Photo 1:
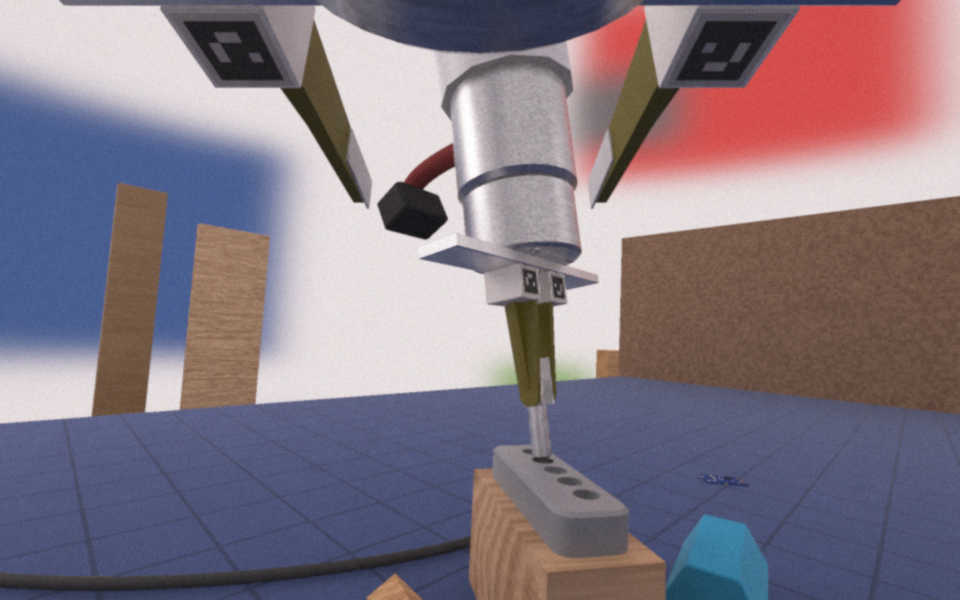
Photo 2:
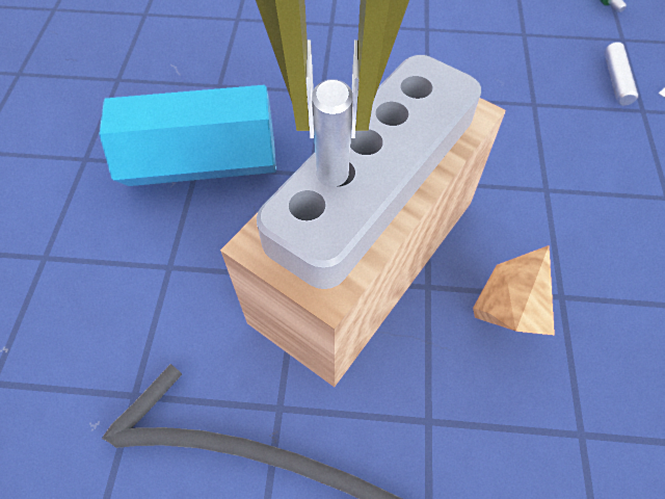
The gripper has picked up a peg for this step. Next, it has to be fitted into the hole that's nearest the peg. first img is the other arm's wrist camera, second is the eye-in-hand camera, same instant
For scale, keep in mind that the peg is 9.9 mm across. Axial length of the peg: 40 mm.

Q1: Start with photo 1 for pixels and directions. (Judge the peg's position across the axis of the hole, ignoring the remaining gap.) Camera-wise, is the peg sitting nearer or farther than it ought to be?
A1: farther

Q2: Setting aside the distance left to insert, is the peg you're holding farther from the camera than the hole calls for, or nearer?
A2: Farther

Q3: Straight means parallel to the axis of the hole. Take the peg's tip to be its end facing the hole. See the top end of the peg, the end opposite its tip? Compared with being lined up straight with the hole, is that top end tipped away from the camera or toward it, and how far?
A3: Away from the camera, 5 degrees.

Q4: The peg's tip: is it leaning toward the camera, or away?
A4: toward

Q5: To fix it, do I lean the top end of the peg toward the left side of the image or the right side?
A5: Right side
